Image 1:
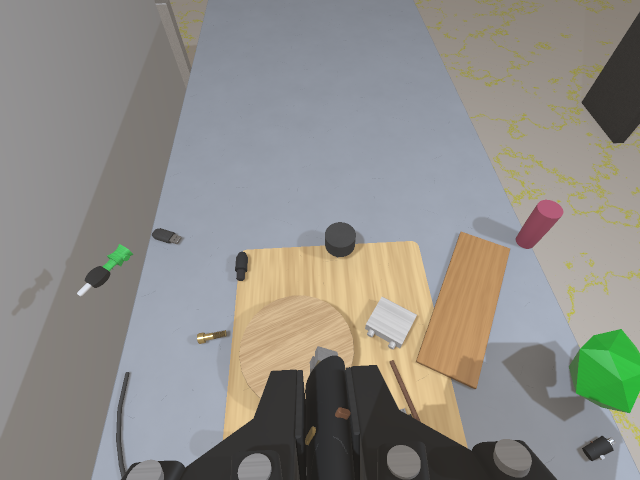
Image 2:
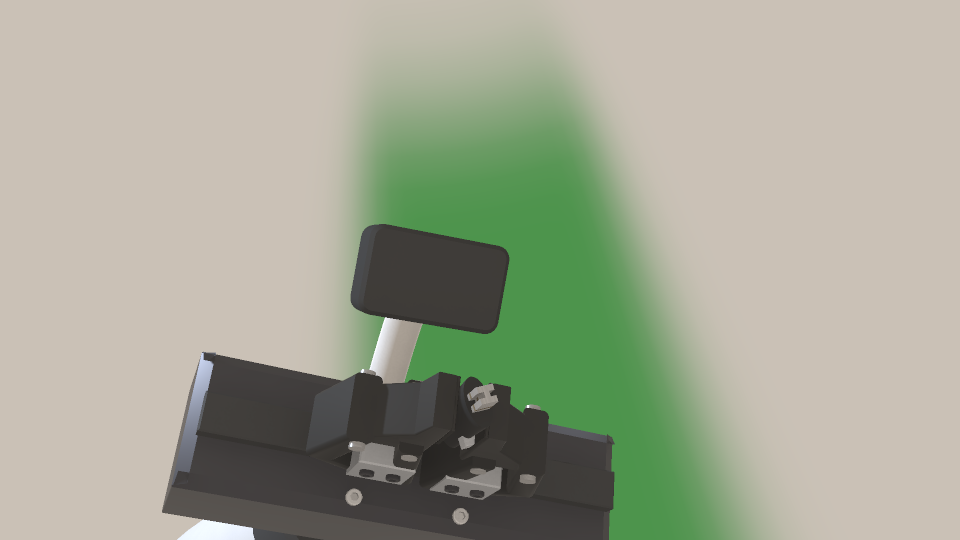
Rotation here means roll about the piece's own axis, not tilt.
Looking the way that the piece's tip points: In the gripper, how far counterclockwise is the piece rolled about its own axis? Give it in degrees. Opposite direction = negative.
-25
